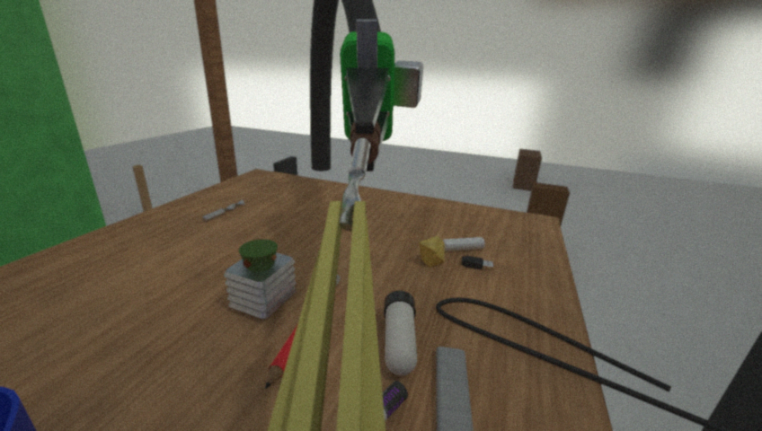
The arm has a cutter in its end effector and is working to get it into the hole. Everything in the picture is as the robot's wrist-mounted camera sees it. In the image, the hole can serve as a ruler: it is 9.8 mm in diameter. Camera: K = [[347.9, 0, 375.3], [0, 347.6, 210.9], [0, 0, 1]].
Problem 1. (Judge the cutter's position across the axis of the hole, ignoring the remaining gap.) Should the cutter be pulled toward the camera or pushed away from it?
pushed
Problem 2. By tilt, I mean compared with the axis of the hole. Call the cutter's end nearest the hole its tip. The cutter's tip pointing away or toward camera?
toward
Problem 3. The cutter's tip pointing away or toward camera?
toward
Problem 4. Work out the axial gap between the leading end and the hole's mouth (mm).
13.9 mm
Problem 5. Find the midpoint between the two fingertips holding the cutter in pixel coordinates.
[348, 206]
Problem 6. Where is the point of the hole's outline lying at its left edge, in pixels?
[357, 150]
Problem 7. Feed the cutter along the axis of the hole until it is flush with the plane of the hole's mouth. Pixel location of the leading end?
[363, 135]
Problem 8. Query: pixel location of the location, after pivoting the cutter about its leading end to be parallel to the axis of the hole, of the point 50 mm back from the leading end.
[359, 183]
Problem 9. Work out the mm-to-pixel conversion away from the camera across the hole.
1.3
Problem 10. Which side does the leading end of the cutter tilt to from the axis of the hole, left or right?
right
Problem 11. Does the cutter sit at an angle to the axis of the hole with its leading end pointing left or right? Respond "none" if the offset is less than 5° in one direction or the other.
none
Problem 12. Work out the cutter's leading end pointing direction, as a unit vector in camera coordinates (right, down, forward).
[0.07, -0.64, 0.77]
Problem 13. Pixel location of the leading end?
[362, 144]
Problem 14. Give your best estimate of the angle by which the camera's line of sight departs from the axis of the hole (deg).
25°
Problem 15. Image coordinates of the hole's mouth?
[364, 151]
